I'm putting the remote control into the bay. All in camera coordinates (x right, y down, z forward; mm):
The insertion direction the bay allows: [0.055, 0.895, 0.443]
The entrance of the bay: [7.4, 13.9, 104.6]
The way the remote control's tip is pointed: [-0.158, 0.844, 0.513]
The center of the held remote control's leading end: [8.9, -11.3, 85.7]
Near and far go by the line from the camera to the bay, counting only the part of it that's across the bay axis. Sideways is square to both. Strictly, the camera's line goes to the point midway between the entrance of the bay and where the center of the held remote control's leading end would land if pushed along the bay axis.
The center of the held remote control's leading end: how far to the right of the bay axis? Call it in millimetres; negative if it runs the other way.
3.6

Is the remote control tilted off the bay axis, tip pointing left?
yes

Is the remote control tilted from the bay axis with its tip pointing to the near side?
no

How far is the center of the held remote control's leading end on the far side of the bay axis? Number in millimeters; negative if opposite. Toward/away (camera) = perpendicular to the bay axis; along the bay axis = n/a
-5.6
